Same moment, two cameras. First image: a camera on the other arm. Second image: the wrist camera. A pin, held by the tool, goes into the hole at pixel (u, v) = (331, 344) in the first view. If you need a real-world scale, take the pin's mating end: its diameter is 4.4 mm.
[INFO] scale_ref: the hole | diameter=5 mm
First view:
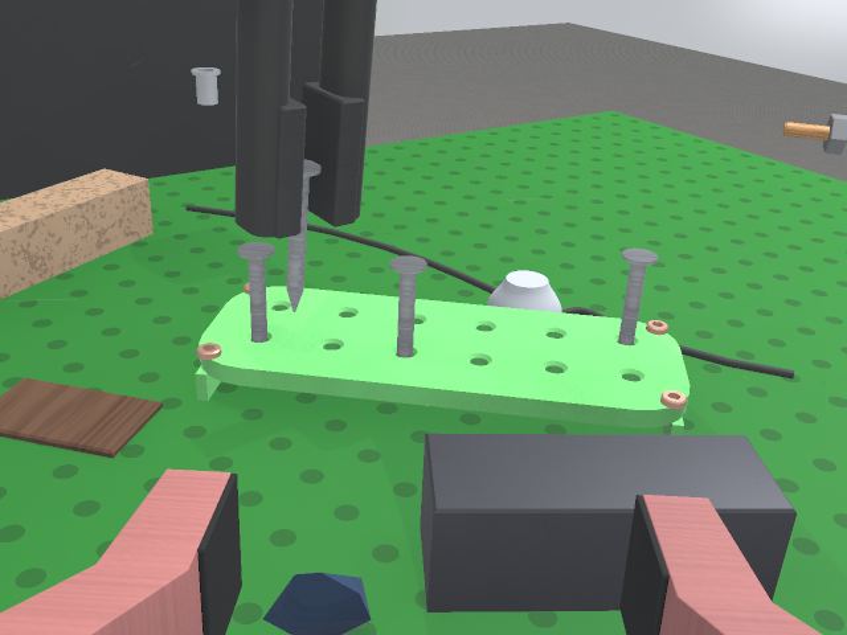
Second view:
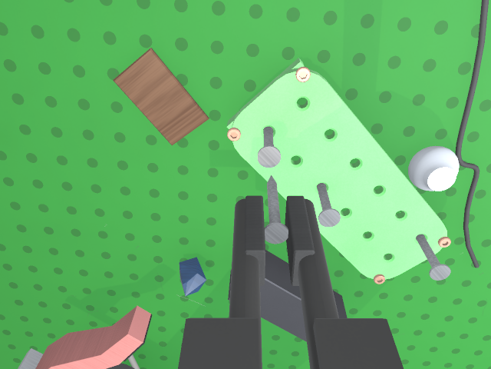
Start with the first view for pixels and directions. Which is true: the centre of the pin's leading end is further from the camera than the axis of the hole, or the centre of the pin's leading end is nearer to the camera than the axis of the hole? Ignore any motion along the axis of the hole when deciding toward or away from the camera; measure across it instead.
nearer
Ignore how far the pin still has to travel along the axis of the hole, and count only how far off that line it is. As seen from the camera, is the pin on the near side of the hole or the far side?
near
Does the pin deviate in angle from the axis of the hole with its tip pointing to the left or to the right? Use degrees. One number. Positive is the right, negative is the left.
-3
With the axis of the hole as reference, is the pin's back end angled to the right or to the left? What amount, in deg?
3° right
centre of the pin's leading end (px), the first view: (294,311)
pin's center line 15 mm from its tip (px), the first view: (296,259)
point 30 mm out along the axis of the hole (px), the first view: (331,242)
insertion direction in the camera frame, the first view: [-0.05, 0.89, 0.44]
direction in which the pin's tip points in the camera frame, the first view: [-0.11, 0.87, 0.47]
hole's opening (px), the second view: (295,161)
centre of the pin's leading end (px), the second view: (271,175)
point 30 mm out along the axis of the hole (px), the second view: (301,194)
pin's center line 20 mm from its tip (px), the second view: (273,202)
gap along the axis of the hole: 13.6 mm
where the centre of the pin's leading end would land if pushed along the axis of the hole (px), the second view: (270,162)
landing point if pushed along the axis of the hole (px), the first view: (295,357)
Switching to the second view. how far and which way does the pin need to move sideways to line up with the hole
12.2 mm right
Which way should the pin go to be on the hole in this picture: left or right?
right
